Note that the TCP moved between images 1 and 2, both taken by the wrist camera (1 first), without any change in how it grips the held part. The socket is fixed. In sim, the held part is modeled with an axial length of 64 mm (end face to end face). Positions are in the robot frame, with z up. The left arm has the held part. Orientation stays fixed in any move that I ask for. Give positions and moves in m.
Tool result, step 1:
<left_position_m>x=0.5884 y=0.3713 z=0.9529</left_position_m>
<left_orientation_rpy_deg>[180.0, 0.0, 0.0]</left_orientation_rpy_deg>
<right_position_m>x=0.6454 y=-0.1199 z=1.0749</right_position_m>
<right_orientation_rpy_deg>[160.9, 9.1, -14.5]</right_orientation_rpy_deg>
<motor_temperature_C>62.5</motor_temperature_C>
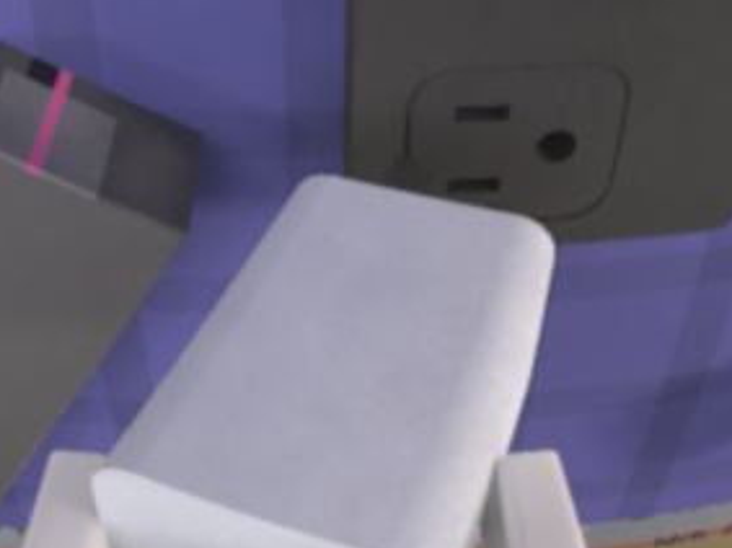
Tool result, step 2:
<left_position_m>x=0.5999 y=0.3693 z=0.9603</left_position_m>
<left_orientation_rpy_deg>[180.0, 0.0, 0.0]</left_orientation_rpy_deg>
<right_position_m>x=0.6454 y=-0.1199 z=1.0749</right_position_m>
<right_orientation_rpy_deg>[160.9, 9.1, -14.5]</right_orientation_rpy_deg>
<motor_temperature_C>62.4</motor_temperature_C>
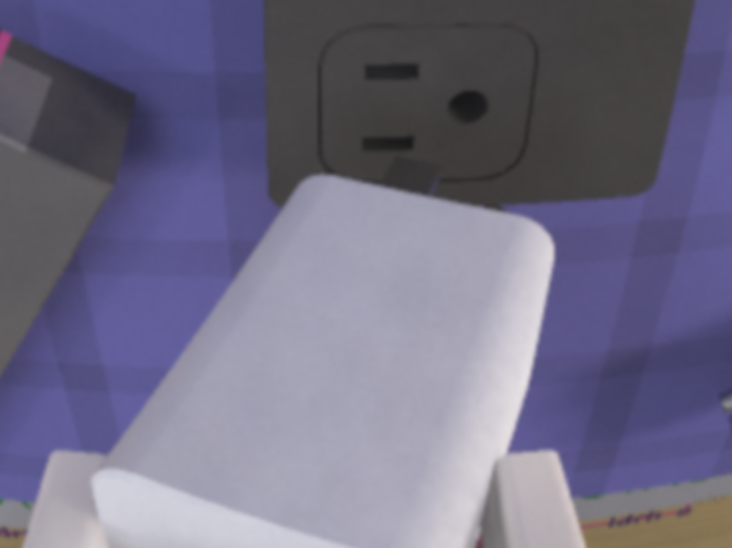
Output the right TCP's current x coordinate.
0.6454

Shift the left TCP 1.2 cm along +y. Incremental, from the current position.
x=0.0000 y=0.0120 z=0.0000

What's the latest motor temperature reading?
62.4 C
